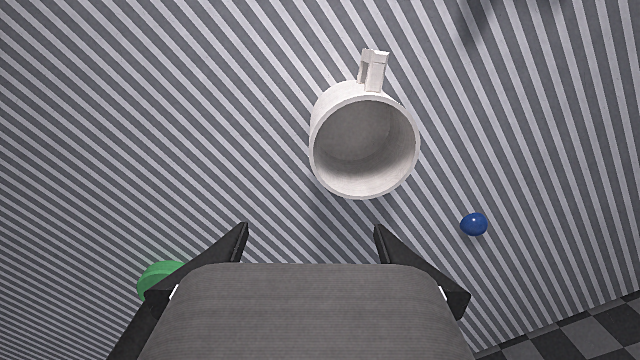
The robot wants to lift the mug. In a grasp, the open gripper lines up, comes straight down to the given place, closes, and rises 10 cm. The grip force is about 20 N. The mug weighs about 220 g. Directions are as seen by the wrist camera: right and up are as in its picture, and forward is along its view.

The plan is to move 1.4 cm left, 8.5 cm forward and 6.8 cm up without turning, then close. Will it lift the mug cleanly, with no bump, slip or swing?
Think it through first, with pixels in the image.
Open fingertips: [258, 125] and [335, 127]
Their height above the table: 5.8 cm
Way in: clear.
The fingers overlap it by 2.1 cm from their tips.
Width at the pads: 0.5 cm
Once gripped, the pads press on it about 5° from head-on.
Weight: about 220 g
Center of mass: [357, 127], 4.0 cm horizontally from the middle of where it's gripped
The pads can hold that.
Answer: Yes.
